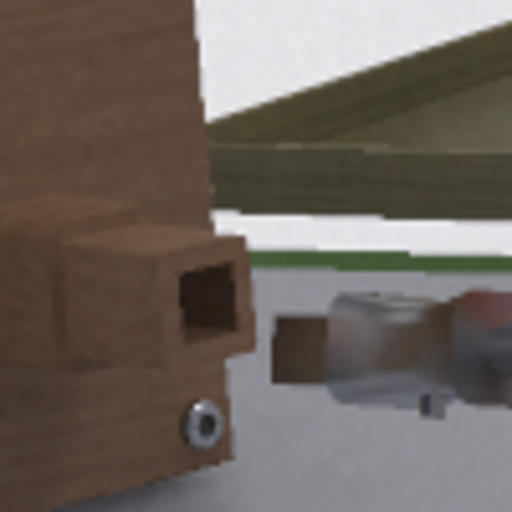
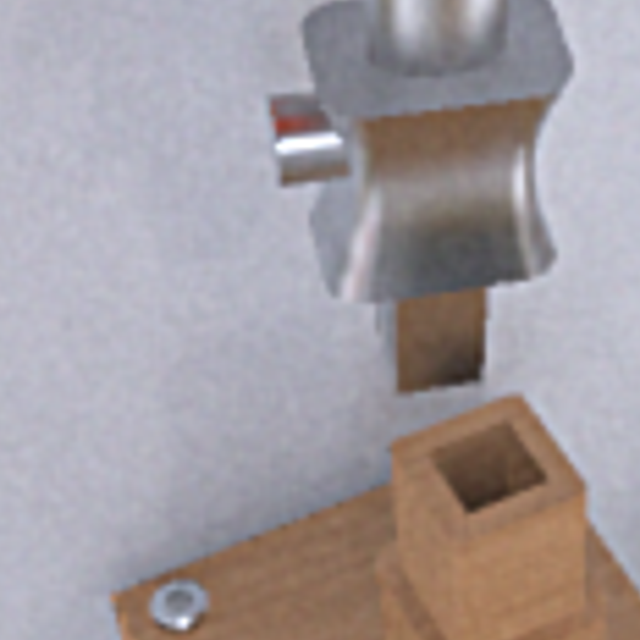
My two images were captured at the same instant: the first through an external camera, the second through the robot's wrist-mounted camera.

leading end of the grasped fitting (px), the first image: [297, 351]
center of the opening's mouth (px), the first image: [208, 303]
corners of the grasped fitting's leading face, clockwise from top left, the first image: [272, 314], [324, 319], [321, 387], [269, 383]
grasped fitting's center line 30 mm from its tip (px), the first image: [484, 351]
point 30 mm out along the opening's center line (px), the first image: [396, 330]
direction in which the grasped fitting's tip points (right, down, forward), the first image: [-0.72, -0.03, 0.70]
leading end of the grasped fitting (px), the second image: [429, 355]
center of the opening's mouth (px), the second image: [487, 466]
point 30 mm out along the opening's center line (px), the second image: [480, 209]
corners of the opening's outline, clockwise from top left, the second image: [426, 452], [507, 419], [550, 480], [467, 515]
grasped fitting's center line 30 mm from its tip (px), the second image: [436, 98]
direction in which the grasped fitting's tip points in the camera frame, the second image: [-0.07, 0.63, 0.77]
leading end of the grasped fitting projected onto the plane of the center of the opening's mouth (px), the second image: [434, 440]
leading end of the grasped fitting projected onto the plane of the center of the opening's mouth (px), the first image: [230, 341]
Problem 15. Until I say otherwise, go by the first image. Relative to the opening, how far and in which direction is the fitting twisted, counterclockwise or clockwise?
It's twisted 15° clockwise.
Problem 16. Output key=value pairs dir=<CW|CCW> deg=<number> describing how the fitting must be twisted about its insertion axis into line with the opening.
dir=CCW deg=15
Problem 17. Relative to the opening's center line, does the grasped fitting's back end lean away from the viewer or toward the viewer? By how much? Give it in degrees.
toward, 2°
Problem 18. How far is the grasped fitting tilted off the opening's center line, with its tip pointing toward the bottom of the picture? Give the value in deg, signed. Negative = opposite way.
6
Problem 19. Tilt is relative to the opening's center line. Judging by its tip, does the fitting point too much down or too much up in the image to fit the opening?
down
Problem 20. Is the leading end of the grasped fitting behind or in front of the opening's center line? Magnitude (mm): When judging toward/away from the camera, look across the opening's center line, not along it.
behind, 4.0 mm
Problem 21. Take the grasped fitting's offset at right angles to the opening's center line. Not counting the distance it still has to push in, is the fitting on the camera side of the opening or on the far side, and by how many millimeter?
On the far side, 4.0 mm.
